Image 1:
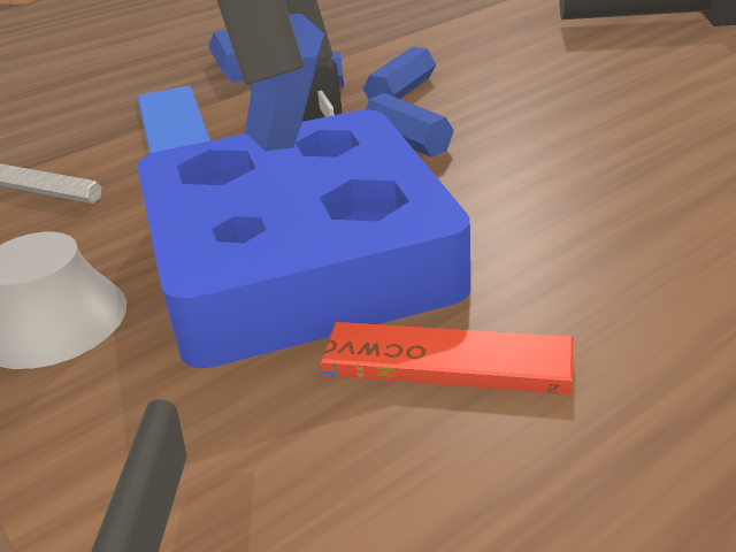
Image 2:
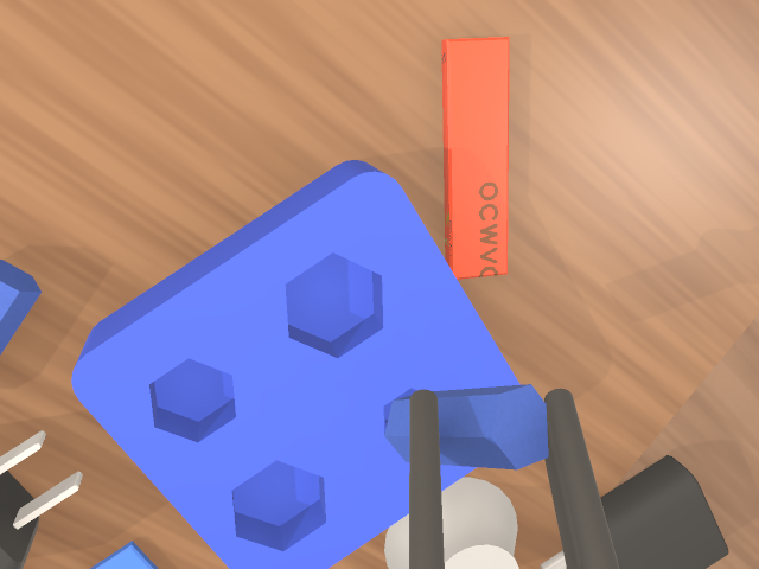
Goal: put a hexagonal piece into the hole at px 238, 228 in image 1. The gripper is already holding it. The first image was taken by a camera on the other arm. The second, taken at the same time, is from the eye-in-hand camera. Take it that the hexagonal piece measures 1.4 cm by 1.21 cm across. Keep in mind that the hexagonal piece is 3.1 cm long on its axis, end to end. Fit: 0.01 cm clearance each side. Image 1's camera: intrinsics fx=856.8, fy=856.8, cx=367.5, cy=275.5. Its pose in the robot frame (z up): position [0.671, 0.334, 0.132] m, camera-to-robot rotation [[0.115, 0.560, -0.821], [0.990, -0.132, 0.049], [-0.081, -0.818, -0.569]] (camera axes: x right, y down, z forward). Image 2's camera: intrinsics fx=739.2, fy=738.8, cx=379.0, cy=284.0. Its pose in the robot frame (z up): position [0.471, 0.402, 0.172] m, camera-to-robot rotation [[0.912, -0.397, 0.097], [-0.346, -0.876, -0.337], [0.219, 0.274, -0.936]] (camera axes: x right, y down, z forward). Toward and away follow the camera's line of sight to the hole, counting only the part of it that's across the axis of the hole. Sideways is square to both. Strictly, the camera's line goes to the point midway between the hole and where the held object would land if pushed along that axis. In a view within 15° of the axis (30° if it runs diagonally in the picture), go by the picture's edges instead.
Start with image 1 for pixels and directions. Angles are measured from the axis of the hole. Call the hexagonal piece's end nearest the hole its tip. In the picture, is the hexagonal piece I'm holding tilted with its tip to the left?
Yes
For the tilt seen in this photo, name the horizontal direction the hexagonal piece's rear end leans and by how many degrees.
Right, 12°
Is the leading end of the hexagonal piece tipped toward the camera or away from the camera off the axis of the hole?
away
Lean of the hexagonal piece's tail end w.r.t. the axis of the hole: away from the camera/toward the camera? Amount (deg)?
toward, 29°
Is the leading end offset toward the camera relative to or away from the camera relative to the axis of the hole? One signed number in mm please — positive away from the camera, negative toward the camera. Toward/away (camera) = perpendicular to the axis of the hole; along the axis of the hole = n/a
1.2
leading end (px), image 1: (273, 129)
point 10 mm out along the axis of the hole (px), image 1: (231, 193)
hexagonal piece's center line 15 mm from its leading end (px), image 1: (281, 87)
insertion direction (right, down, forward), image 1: [0.08, 0.82, 0.57]
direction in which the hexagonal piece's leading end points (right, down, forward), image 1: [-0.23, 0.47, 0.85]
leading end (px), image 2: (413, 426)
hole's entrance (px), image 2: (411, 417)
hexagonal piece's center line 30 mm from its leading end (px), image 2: (518, 426)
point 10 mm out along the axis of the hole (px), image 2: (423, 438)
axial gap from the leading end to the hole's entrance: 24.7 mm
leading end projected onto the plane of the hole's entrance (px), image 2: (385, 377)
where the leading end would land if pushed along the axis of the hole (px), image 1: (286, 217)
